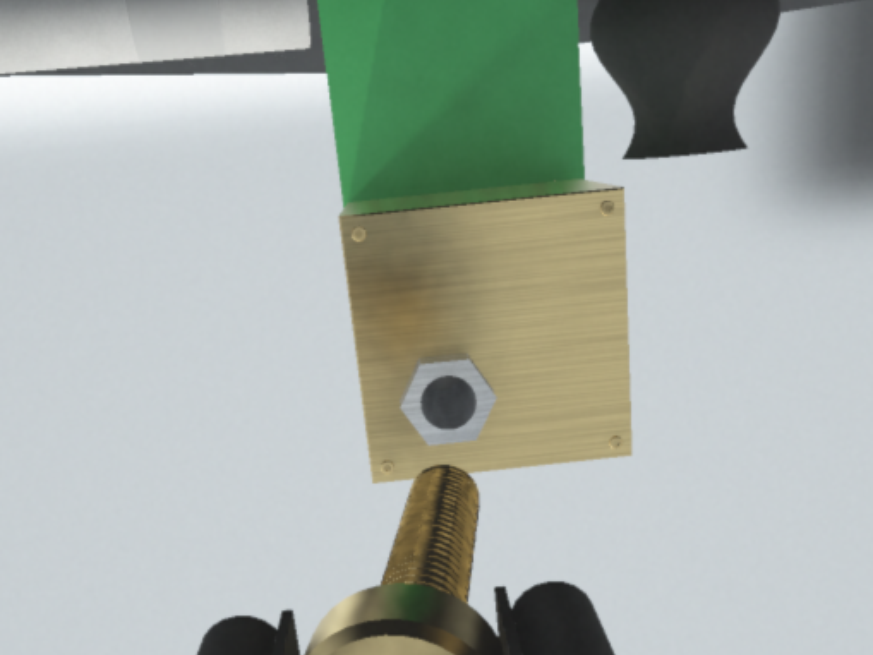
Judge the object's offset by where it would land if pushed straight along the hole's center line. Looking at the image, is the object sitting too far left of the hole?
Yes
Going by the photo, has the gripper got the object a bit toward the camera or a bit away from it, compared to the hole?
A bit toward the camera, 3 mm.
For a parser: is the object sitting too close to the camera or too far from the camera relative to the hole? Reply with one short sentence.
It is too close to the camera.
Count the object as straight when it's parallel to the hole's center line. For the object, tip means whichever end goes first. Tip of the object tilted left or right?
Right
